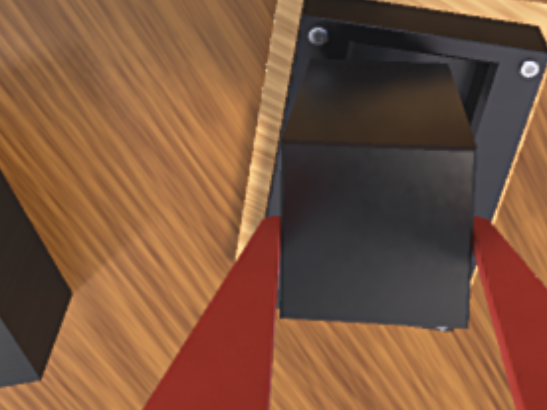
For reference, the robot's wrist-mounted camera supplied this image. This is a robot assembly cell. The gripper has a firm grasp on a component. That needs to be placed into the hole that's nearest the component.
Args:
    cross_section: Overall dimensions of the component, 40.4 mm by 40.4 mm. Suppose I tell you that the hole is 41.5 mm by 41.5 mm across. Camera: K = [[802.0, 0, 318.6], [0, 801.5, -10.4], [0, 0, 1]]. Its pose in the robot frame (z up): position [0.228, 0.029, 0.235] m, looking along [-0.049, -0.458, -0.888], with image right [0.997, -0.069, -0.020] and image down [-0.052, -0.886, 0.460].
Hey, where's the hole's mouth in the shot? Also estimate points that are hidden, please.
(408, 112)
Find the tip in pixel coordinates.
(377, 126)
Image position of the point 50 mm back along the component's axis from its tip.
(376, 192)
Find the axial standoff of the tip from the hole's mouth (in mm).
9 mm
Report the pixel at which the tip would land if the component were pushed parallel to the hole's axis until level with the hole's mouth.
(375, 108)
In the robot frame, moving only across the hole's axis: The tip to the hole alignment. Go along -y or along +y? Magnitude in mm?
-y, 2 mm
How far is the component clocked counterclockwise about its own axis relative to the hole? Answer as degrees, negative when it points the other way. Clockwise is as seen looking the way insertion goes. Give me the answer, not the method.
10
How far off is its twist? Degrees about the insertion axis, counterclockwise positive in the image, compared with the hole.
+10
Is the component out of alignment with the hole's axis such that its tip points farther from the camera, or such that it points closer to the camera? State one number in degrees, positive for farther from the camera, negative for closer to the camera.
19
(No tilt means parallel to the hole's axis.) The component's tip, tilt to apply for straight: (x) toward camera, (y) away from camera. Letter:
x
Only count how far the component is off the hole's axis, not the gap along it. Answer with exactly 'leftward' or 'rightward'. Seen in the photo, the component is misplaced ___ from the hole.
leftward
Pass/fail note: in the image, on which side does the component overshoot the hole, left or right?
Left
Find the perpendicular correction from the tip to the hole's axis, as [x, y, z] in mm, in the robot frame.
[10.0, -2.3, 0.0]
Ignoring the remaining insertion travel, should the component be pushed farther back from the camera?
Yes.
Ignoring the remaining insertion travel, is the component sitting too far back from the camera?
No.
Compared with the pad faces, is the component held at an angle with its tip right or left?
Right
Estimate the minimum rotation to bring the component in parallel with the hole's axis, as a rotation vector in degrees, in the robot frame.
[19, 2, 0]
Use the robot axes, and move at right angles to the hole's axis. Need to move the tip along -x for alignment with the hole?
No
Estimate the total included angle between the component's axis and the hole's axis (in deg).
19 degrees
